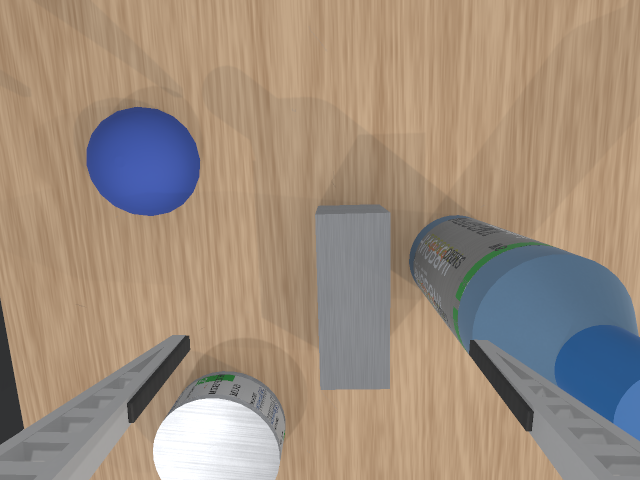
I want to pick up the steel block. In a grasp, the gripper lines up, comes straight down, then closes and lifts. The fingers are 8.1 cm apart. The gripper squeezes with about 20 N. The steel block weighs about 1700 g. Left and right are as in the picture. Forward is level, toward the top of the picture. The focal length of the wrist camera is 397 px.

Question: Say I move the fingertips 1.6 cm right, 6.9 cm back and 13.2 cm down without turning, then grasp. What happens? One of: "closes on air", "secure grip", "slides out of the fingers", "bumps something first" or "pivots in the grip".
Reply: pivots in the grip

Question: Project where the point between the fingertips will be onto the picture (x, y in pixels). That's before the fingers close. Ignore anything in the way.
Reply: (353, 356)

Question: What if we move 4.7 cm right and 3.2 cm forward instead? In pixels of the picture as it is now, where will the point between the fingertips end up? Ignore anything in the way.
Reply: (502, 237)

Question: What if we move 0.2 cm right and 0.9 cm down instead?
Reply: (335, 331)

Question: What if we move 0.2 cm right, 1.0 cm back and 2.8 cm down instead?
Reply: (333, 337)

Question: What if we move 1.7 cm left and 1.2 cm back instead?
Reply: (271, 381)
